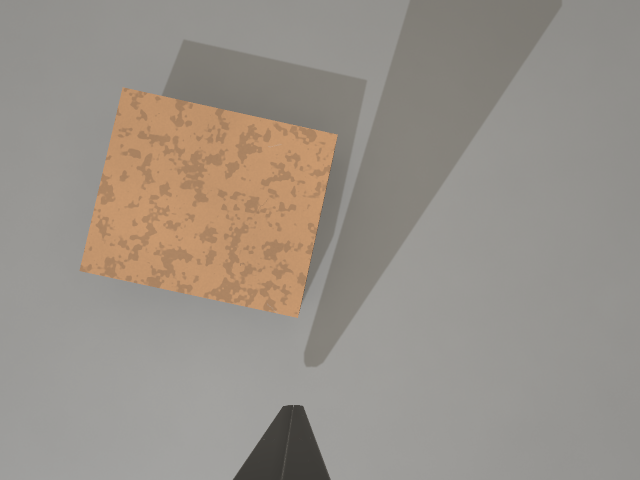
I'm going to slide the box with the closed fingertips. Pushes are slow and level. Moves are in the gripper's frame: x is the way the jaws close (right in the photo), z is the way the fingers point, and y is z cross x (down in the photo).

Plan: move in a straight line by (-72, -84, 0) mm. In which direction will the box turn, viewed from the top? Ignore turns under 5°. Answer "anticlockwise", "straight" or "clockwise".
clockwise
